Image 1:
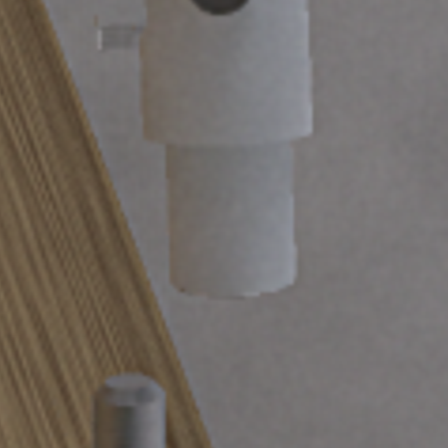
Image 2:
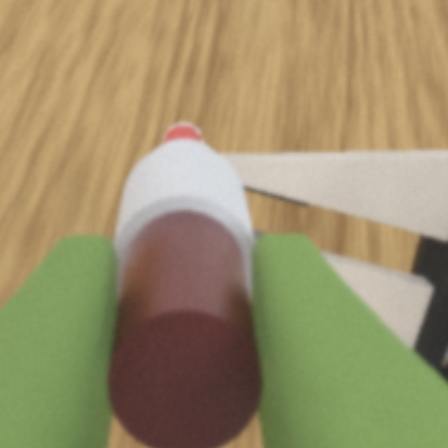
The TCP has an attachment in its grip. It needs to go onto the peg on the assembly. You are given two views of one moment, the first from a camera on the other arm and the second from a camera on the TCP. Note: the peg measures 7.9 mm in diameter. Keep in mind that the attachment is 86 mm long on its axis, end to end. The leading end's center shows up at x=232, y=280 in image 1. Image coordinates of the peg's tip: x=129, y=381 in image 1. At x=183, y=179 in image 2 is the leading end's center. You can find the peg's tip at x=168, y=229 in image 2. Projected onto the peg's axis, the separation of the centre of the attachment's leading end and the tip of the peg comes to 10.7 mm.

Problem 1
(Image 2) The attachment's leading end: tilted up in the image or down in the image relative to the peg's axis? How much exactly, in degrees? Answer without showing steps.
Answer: 3° up
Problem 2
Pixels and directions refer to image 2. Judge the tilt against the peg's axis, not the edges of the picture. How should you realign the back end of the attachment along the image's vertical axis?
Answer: Tilt it up
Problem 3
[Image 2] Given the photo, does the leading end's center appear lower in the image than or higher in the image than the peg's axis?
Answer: Higher
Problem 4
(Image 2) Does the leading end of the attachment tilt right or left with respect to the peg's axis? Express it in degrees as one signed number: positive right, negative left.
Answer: -2
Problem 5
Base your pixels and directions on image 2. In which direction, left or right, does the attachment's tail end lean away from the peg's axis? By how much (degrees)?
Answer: 2° right
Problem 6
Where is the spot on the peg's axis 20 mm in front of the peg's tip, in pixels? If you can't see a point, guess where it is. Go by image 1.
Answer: x=130, y=194
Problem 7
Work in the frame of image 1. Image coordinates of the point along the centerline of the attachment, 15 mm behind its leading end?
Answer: x=227, y=142
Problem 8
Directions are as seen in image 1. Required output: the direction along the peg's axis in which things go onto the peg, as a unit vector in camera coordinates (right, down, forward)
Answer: [0.00, 1.00, -0.08]
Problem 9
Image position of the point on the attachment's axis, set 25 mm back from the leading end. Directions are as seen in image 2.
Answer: x=184, y=218
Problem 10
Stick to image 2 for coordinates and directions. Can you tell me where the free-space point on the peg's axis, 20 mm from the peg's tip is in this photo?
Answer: x=164, y=257
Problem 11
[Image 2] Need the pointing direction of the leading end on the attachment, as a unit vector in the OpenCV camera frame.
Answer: [-0.05, -0.24, 0.97]
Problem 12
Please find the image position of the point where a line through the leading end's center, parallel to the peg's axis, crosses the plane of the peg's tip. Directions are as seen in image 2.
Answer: x=185, y=168
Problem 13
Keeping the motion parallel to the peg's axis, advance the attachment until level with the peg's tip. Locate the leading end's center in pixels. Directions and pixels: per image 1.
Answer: x=233, y=380
